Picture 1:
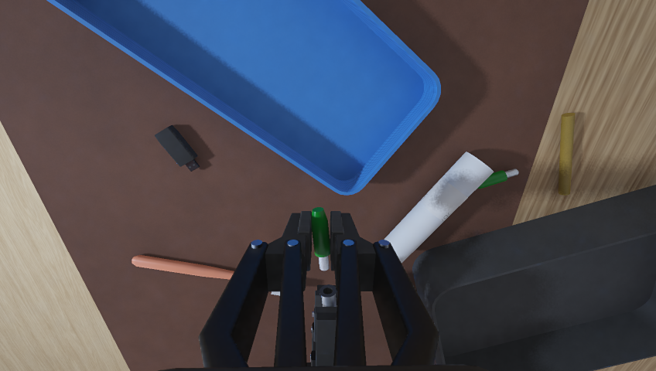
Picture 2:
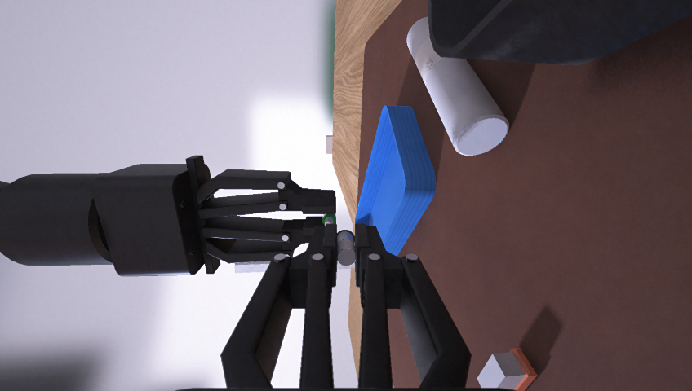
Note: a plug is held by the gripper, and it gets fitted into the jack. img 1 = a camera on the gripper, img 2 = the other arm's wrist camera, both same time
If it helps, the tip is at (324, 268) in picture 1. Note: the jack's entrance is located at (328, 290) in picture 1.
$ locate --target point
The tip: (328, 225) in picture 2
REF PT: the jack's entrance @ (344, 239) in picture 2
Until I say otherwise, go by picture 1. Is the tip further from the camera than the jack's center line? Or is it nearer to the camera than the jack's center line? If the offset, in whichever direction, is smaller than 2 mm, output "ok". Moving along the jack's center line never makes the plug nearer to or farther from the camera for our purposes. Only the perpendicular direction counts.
Nearer
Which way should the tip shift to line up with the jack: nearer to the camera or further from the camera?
Further
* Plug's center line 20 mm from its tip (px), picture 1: (321, 238)
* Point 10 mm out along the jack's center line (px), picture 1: (326, 278)
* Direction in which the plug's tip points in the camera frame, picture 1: [0.09, 0.94, 0.34]
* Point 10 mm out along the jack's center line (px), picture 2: (344, 232)
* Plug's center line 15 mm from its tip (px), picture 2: (329, 218)
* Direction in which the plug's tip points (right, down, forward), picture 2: [0.04, 0.21, -0.98]
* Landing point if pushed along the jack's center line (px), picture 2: (327, 239)
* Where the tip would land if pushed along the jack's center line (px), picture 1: (328, 302)
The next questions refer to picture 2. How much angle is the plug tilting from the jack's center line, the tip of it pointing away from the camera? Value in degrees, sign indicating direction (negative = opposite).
0.0
